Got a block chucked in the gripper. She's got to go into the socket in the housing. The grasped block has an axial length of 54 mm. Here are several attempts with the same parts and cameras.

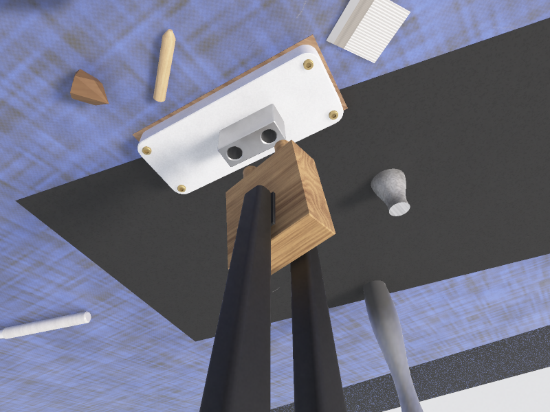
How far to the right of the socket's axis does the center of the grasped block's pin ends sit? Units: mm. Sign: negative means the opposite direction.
7
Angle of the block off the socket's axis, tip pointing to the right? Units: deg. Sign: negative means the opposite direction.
-4
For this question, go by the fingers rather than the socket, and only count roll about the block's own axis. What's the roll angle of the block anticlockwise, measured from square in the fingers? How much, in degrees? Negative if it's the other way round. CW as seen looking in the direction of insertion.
0
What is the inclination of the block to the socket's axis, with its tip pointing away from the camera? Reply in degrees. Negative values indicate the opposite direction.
-2
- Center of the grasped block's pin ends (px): [266, 158]
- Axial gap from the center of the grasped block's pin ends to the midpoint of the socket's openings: 17 mm

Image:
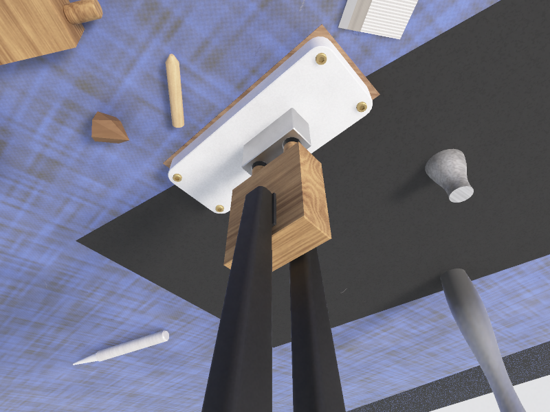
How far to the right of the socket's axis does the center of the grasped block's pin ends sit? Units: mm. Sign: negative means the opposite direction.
0
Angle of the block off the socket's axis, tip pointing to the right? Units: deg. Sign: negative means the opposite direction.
0
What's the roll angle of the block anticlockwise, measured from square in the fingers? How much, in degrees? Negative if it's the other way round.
0
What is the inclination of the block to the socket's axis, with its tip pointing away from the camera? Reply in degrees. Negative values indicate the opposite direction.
0
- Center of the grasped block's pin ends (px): [275, 159]
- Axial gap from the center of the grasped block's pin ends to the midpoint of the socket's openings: 2 mm

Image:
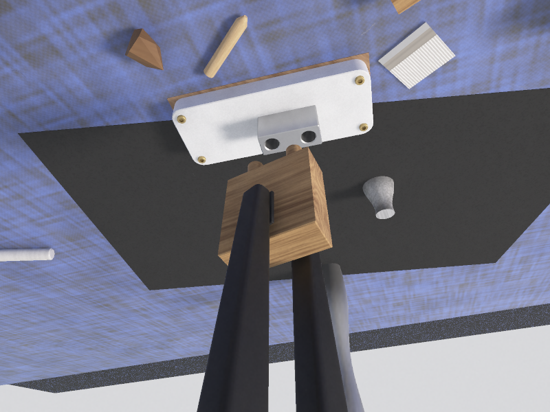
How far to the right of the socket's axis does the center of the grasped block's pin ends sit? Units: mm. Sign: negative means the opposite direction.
-8
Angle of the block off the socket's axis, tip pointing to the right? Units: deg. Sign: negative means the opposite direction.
1
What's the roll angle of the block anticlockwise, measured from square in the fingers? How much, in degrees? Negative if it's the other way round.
-15
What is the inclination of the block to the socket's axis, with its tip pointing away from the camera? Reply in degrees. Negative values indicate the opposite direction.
6
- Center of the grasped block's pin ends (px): [274, 158]
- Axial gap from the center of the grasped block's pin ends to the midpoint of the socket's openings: 27 mm

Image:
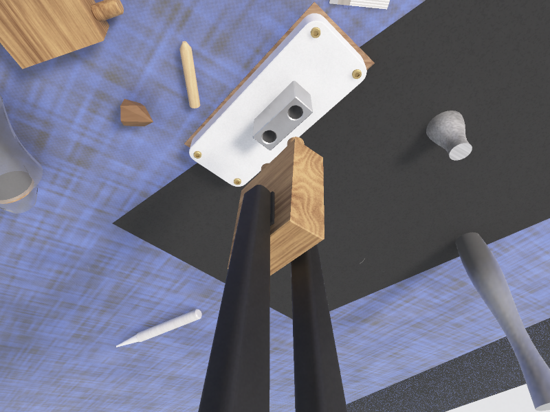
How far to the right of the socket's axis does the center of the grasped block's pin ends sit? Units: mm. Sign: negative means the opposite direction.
0
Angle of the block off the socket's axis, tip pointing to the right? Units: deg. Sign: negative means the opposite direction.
4
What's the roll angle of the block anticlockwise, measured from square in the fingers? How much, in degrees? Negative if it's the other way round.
11
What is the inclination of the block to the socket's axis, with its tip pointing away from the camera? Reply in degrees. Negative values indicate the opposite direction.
-4
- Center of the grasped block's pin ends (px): [281, 155]
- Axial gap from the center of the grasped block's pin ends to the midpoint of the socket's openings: 30 mm

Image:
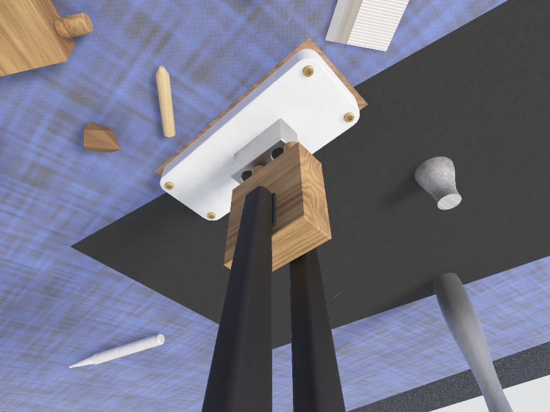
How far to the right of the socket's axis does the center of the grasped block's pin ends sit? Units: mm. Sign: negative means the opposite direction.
5
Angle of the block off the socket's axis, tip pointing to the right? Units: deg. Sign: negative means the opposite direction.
0
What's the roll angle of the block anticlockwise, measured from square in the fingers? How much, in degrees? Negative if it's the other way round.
0
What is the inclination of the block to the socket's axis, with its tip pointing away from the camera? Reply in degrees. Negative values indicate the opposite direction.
0
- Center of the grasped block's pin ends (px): [275, 159]
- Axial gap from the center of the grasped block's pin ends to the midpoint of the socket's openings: 1 mm

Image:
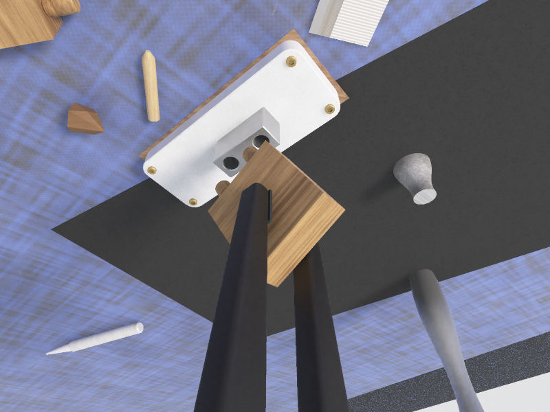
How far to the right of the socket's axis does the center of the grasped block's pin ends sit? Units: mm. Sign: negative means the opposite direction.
-4
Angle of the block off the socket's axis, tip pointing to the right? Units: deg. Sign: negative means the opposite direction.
-27
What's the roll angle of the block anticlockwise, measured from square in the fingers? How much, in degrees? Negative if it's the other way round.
3
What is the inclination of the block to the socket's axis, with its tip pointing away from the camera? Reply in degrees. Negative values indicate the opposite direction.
10
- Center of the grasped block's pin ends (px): [235, 170]
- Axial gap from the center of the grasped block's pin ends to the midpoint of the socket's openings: 15 mm

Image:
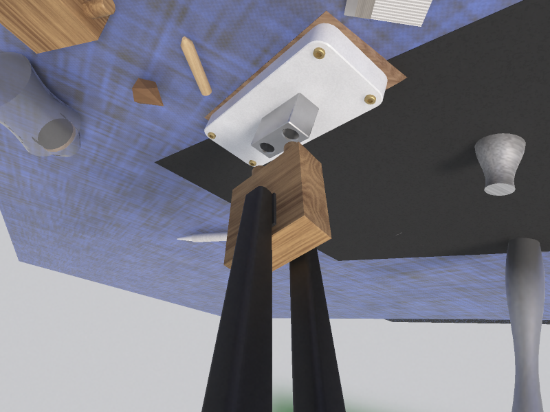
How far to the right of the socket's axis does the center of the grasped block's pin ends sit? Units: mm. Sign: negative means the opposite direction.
2
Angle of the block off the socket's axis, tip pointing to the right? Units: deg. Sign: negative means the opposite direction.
-12
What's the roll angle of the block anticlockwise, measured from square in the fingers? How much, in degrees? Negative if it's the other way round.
0
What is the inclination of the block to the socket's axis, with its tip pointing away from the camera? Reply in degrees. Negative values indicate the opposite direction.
24
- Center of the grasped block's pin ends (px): [275, 159]
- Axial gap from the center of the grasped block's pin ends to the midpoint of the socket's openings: 12 mm

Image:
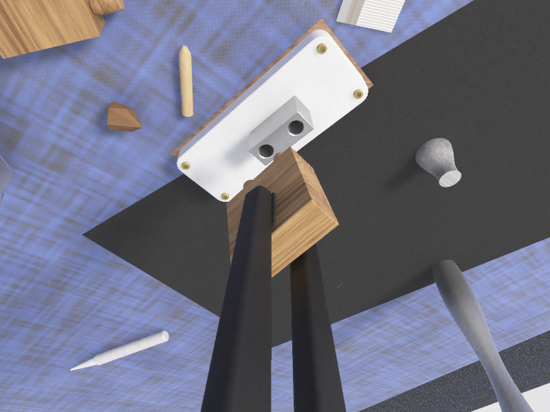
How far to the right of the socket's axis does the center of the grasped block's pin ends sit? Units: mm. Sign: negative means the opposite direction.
-8
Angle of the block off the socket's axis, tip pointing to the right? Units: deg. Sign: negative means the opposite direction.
-6
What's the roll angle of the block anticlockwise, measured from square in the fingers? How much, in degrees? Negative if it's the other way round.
0
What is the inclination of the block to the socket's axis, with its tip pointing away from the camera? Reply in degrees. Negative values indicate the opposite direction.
7
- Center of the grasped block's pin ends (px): [265, 172]
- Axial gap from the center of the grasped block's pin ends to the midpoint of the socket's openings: 20 mm
